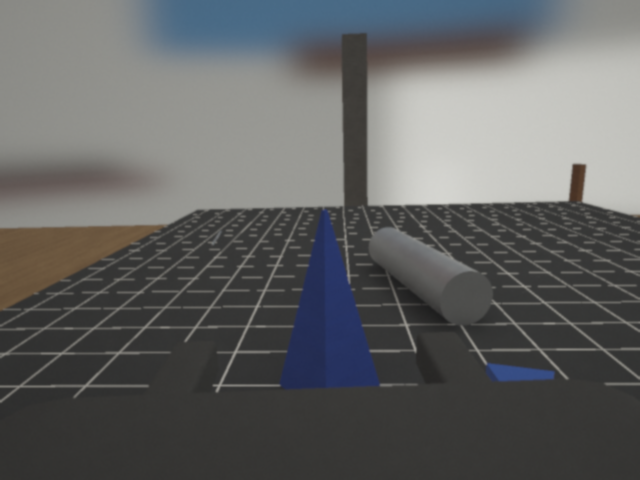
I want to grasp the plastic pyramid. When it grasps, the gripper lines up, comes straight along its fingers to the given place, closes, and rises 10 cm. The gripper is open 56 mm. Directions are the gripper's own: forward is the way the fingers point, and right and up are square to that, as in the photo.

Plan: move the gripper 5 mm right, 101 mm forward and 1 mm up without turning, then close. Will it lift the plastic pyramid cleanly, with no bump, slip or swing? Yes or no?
No

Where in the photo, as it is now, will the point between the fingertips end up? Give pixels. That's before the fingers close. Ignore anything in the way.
(324, 255)

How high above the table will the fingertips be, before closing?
77 mm

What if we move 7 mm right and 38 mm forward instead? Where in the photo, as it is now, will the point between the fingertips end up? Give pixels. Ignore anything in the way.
(335, 302)

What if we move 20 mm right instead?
(389, 350)

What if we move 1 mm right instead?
(320, 353)

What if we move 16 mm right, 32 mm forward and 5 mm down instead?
(360, 321)

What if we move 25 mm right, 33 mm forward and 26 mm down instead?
(384, 371)

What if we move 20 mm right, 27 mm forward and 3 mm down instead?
(373, 321)

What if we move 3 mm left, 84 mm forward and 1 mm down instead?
(308, 269)
